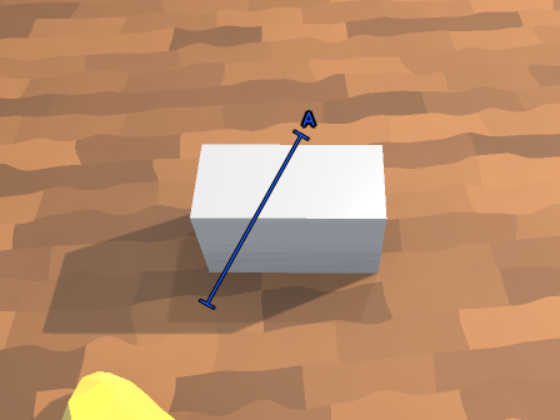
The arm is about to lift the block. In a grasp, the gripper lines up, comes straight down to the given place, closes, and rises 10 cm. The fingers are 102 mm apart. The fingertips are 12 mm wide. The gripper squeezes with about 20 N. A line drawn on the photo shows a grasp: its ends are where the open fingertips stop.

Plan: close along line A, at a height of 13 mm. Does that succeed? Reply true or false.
true
